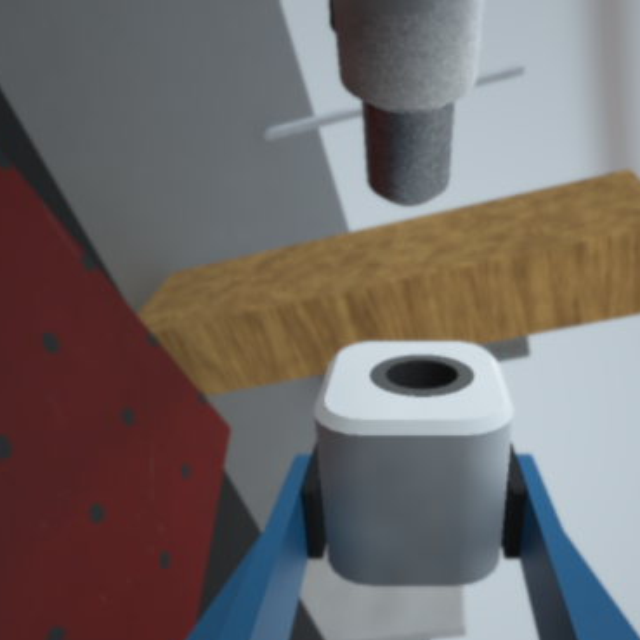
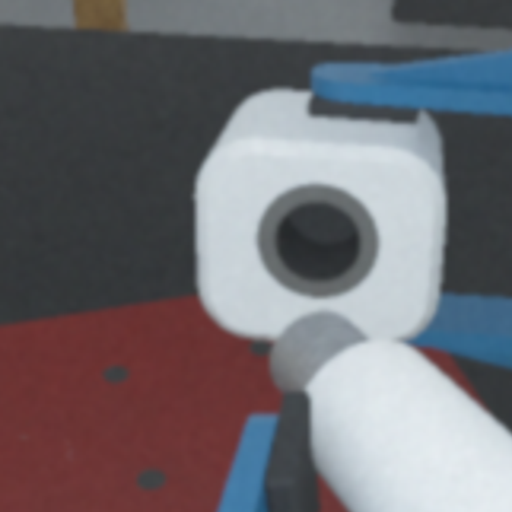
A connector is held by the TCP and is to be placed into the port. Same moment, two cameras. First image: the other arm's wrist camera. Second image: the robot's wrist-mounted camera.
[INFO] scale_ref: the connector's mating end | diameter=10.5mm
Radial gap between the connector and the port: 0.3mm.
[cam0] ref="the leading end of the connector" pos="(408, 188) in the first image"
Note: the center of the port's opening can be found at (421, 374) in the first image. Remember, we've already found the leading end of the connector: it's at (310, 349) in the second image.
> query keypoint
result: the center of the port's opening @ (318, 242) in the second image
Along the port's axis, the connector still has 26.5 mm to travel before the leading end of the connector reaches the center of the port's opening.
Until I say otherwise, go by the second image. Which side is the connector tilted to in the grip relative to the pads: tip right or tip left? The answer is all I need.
left
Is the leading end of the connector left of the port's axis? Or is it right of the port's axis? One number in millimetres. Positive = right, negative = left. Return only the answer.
1.7
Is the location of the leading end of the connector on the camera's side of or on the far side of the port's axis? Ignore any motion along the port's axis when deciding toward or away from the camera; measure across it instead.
far side
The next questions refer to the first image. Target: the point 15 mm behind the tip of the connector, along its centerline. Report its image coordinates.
(408, 63)
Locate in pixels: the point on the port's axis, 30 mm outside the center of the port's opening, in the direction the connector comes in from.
(423, 158)
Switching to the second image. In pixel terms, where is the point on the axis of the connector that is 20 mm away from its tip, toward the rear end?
(395, 439)
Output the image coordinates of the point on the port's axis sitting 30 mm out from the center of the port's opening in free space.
(294, 347)
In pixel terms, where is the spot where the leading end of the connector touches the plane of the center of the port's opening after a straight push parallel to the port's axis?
(328, 257)
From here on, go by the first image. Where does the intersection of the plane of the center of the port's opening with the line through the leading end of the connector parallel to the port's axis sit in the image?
(409, 377)
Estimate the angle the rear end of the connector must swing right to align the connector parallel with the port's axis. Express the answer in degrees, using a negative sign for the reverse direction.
-1
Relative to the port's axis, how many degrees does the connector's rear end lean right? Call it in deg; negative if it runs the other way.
1
